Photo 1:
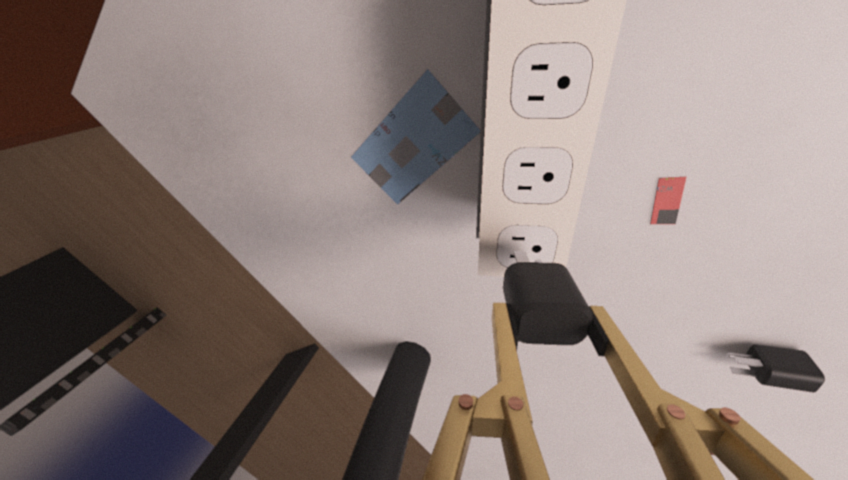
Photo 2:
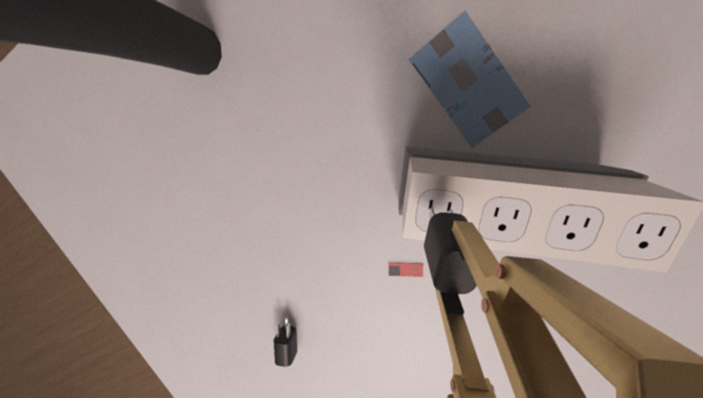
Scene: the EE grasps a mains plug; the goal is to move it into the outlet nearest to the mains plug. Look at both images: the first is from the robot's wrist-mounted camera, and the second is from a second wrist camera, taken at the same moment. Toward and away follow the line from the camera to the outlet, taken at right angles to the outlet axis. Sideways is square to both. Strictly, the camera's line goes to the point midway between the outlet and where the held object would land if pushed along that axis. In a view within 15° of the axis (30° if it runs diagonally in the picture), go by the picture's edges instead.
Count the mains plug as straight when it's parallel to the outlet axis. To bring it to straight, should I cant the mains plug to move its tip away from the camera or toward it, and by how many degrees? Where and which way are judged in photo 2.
Tip away from the camera, 7.6°
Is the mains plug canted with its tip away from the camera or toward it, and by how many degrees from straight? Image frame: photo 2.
Tip toward the camera, 7.6°
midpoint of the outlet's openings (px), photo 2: [438, 212]
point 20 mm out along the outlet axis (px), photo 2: [442, 224]
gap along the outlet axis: 11.6 mm
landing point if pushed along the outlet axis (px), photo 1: [525, 250]
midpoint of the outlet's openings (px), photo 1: [526, 248]
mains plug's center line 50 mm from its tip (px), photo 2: [458, 269]
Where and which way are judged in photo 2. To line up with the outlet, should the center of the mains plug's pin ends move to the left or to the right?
right
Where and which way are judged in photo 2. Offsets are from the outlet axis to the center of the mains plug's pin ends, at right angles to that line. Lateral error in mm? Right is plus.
-1.3 mm
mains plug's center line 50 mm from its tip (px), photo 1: [551, 322]
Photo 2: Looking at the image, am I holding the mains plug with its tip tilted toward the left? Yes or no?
Yes
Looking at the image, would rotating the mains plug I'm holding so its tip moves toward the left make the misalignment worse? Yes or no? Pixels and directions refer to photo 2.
Yes
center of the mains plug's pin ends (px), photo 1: [527, 262]
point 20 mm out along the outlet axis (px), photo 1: [529, 269]
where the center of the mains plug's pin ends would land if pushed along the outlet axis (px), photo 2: [436, 211]
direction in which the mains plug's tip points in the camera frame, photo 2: [0.07, -0.45, 0.89]
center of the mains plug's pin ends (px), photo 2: [438, 218]
